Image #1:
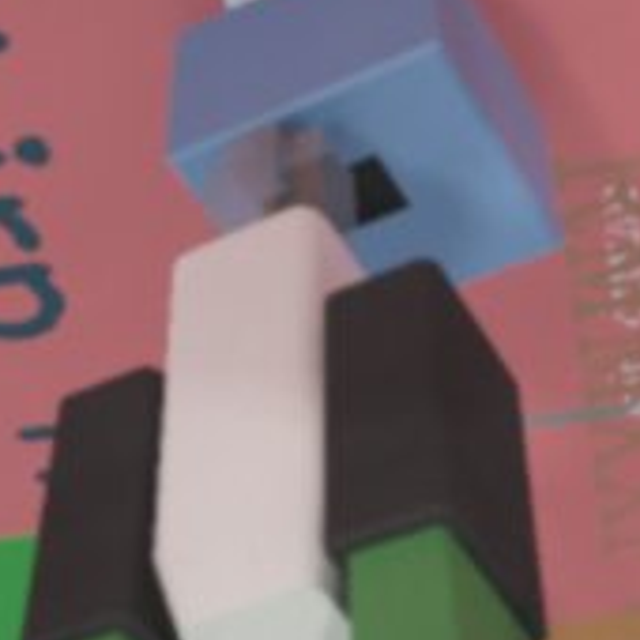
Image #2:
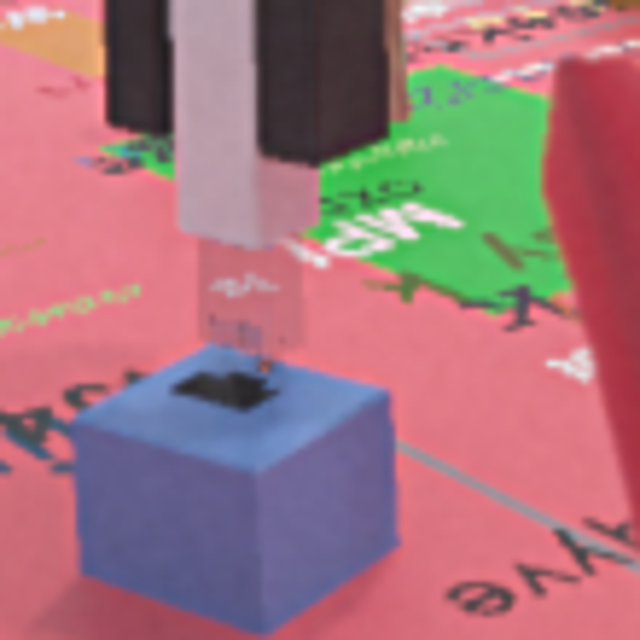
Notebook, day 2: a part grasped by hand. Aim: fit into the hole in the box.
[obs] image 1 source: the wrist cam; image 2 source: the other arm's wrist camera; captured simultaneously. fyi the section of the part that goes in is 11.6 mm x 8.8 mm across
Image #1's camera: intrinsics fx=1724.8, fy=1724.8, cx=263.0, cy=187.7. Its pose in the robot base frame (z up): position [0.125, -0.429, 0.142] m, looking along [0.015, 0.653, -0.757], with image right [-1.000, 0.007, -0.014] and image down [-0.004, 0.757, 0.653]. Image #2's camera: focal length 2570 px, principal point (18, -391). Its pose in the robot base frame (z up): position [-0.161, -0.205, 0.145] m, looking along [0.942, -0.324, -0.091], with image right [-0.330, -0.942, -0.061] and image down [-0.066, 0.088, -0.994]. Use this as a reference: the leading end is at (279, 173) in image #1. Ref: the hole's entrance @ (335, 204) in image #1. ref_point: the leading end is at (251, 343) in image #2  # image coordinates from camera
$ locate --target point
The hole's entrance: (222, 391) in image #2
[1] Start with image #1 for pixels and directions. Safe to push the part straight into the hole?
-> No. Shift the part 0.51 cm right and 0.64 cm to the far side. Then slide it straight in.
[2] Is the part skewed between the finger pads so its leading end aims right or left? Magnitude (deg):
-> left, 1°
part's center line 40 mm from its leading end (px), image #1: (281, 517)
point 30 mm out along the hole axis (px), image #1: (341, 450)
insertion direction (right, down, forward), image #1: [0.01, -0.65, 0.76]
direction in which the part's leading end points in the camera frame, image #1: [0.00, -0.63, 0.78]
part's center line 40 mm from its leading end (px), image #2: (245, 30)
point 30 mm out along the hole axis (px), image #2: (209, 152)
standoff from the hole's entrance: 0.30 cm
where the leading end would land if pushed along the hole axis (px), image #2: (252, 367)
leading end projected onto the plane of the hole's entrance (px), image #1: (279, 152)
